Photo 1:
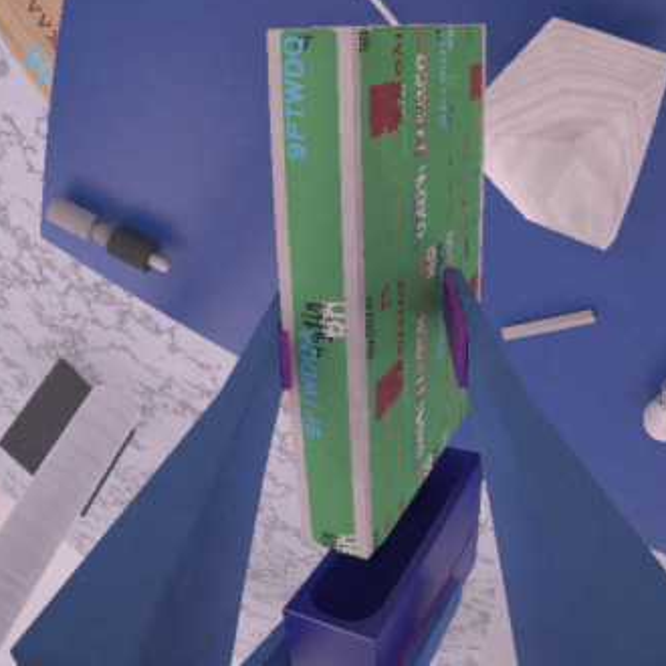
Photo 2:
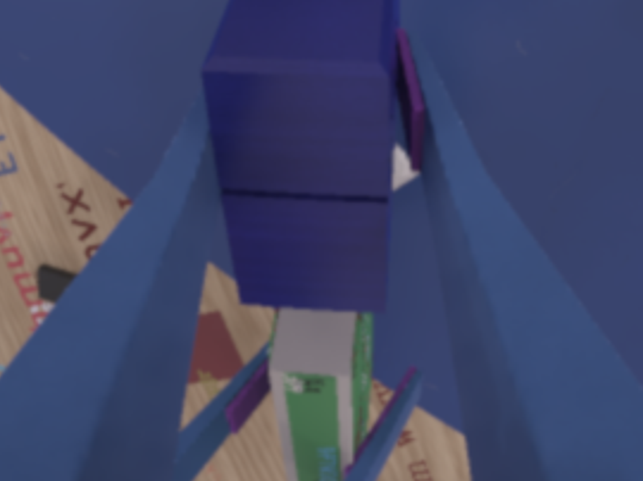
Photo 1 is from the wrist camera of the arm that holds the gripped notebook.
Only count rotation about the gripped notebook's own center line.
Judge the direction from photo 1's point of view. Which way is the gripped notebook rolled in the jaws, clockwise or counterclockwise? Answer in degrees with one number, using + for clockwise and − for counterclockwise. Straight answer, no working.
25
